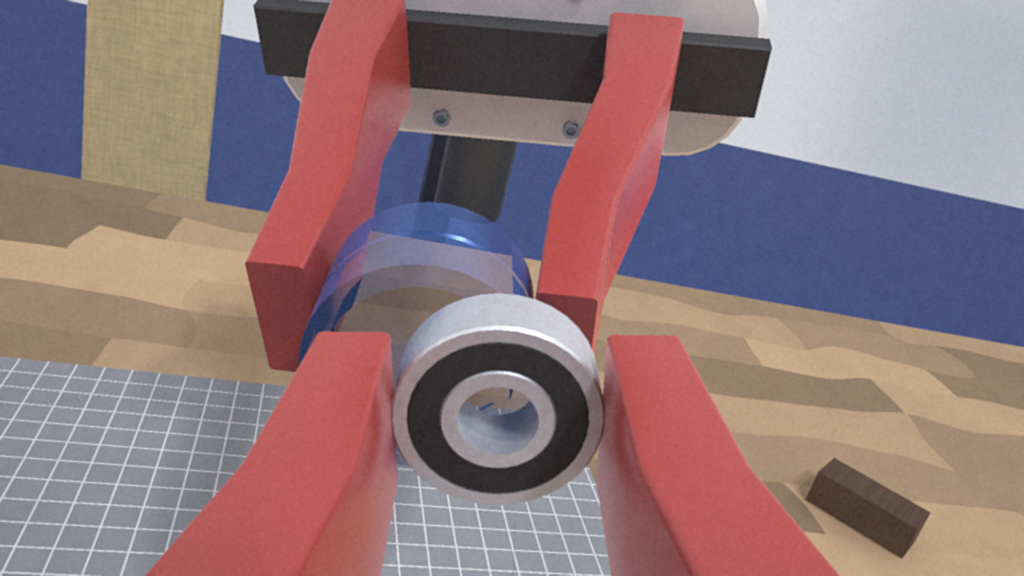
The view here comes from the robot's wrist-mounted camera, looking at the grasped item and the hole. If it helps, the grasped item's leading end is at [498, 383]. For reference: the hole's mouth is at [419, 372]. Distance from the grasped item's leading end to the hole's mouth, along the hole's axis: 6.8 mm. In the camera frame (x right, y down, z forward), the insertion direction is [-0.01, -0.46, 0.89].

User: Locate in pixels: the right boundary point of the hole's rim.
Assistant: [515, 379]
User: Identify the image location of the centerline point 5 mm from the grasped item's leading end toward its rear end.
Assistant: [498, 404]
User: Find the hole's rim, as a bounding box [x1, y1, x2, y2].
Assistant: [322, 287, 515, 448]
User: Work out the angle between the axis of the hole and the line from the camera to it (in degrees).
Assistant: 33 degrees
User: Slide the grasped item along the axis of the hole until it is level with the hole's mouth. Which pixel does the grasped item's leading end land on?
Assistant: [498, 355]
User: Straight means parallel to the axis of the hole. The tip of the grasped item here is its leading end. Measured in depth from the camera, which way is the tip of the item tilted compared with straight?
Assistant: Away from the camera
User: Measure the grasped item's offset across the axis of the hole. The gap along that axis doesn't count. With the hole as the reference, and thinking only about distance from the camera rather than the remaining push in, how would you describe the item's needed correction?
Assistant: Further from the camera
